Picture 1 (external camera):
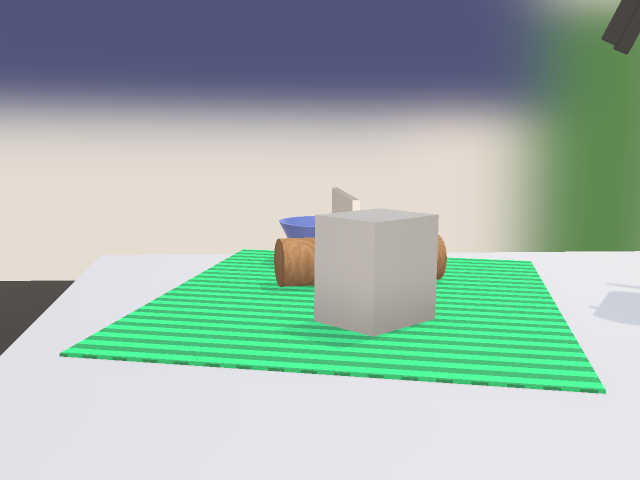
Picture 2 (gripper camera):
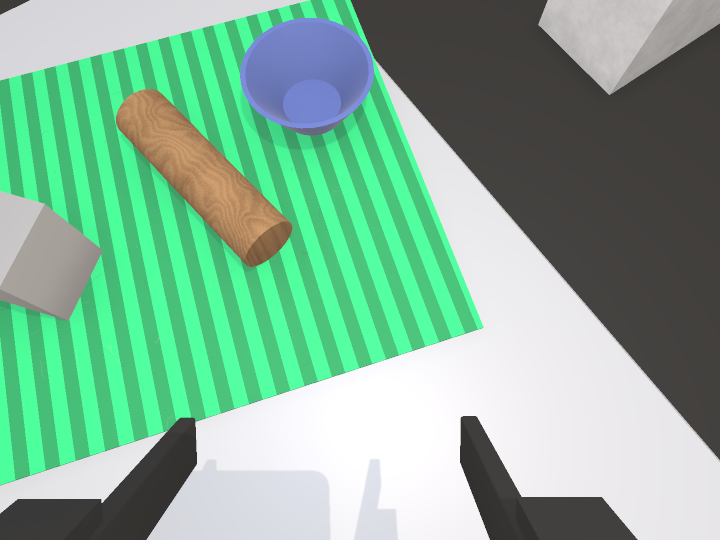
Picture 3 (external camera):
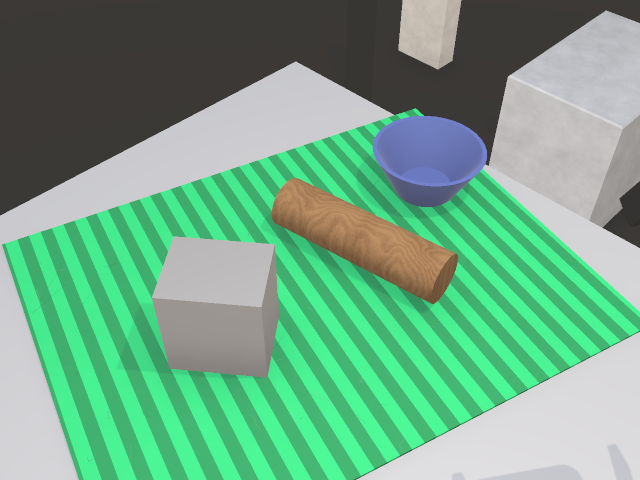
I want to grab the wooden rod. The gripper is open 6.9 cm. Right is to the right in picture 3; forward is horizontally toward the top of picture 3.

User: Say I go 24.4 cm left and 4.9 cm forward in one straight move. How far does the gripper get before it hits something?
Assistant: All the way
